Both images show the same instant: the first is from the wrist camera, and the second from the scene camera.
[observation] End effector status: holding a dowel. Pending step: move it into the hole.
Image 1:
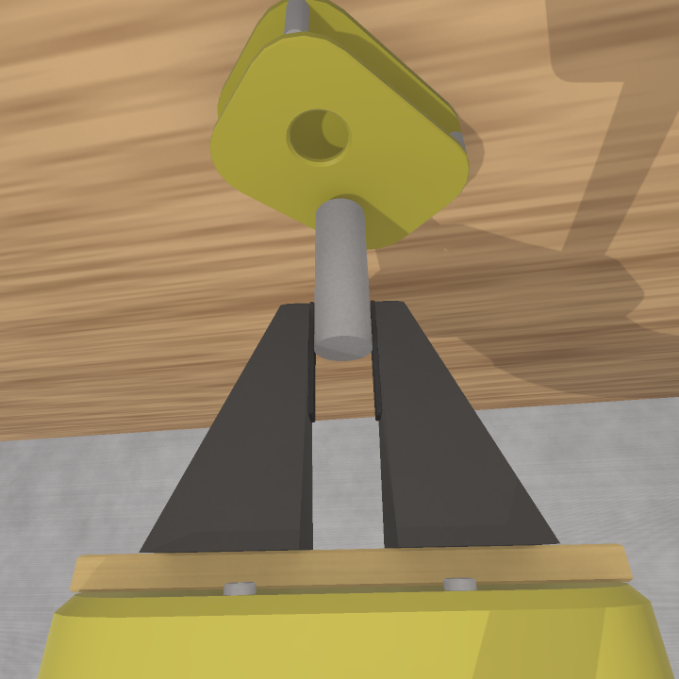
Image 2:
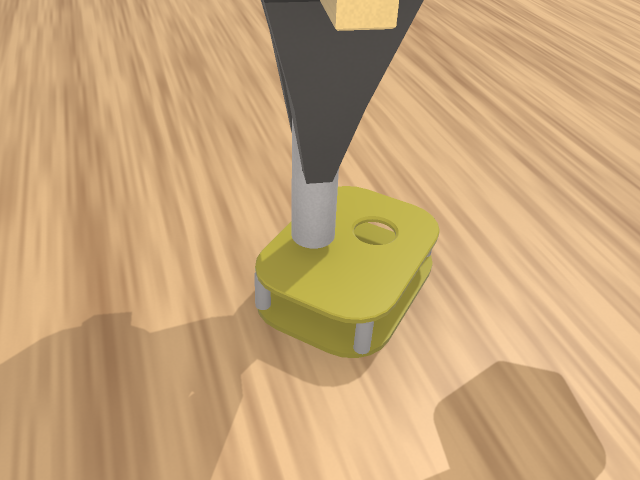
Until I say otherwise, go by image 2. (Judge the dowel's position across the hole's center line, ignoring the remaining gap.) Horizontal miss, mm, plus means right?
-20.2 mm
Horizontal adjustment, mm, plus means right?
20.2 mm
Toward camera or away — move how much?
10.3 mm away from the camera.
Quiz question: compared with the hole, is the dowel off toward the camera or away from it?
Toward it
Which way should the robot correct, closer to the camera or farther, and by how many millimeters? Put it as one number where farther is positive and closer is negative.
+10.3 mm
